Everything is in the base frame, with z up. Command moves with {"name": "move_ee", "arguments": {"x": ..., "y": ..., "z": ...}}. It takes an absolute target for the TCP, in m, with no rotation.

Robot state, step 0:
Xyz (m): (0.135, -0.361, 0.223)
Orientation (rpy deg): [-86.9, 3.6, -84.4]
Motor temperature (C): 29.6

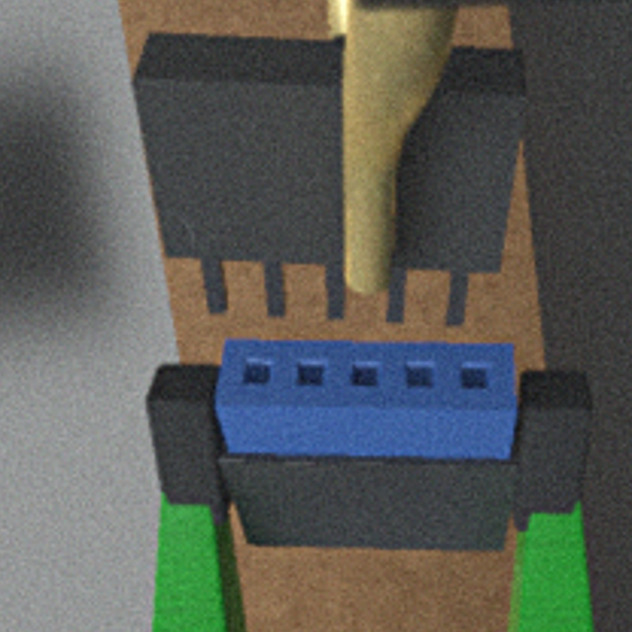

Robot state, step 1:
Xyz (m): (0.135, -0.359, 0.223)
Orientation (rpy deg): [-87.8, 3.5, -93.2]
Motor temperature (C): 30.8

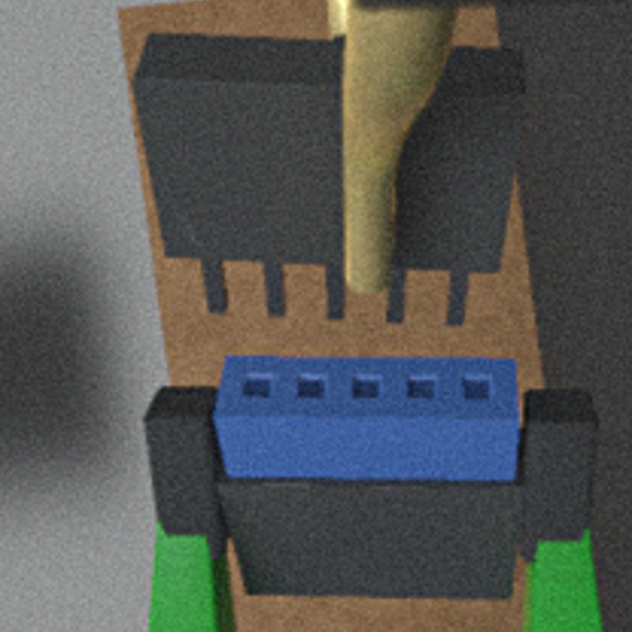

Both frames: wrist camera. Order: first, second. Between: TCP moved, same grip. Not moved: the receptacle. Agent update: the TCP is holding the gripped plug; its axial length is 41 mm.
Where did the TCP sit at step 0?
(0.135, -0.361, 0.223)
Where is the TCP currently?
(0.135, -0.359, 0.223)
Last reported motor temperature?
30.8 C
